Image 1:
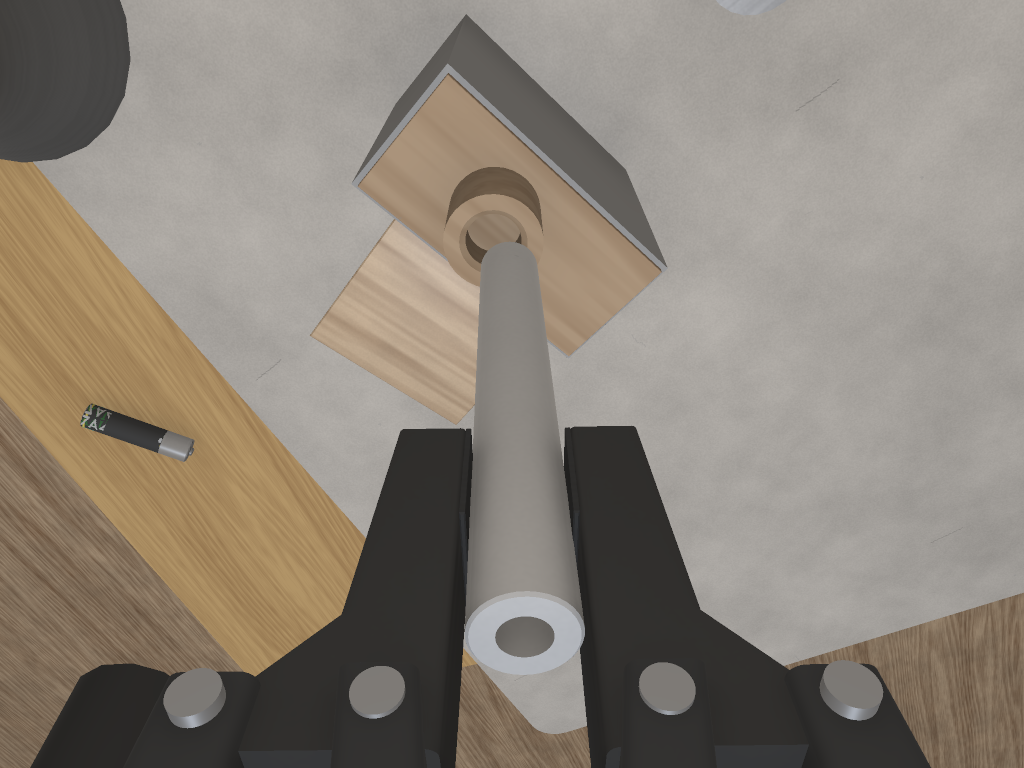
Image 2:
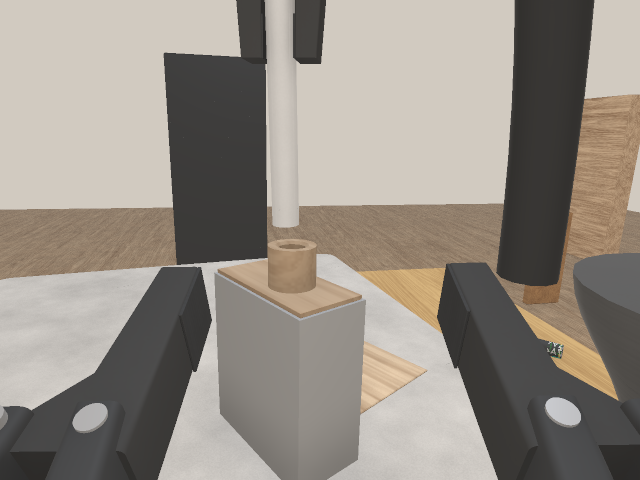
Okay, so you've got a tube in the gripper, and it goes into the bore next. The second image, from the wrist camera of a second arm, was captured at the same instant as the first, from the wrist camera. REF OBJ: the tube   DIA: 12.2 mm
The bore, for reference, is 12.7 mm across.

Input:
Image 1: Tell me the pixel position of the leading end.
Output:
[509, 268]

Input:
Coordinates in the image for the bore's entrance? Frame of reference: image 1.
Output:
[493, 243]

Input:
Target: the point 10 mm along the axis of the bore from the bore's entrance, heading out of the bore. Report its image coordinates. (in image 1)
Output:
[492, 261]

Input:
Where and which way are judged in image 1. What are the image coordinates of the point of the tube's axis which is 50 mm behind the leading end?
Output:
[514, 387]

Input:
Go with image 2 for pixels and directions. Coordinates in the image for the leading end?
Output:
[285, 224]

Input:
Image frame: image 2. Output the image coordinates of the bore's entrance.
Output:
[292, 244]

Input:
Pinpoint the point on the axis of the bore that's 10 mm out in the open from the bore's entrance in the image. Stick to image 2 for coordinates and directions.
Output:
[292, 223]

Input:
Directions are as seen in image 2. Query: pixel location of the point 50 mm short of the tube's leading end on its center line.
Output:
[282, 110]

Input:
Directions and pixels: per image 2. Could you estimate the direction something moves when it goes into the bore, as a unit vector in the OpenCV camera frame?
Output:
[-0.02, 0.97, 0.24]

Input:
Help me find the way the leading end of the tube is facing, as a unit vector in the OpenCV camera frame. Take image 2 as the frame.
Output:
[0.00, 0.96, 0.28]

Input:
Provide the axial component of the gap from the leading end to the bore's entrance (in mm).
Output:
9.0 mm

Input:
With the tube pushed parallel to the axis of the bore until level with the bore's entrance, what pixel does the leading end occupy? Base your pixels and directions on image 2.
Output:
[285, 243]

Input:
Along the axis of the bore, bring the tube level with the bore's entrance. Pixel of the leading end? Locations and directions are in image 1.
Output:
[509, 252]

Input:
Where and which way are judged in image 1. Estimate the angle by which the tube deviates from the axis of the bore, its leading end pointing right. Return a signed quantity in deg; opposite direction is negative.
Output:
-1

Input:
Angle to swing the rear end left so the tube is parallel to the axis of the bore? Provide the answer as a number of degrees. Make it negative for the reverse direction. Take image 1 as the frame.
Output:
1

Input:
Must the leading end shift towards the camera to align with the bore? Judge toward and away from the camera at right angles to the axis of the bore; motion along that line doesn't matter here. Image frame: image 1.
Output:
yes

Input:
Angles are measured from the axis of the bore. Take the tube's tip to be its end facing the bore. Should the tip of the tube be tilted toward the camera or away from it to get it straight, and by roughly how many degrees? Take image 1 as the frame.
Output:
Toward the camera, 3°

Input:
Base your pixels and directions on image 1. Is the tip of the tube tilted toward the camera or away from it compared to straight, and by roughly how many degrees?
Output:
Away from the camera, 3°

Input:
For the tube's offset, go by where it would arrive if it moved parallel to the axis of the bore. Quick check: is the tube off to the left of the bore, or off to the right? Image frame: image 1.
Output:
It's off to the right.

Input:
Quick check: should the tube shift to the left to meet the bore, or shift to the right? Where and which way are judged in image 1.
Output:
It should shift to the left.

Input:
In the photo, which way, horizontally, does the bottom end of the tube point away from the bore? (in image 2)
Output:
Right

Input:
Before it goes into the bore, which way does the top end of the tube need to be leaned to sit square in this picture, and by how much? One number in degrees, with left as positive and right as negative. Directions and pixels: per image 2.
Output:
-2°

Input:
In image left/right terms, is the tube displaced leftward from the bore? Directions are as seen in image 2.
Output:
Yes
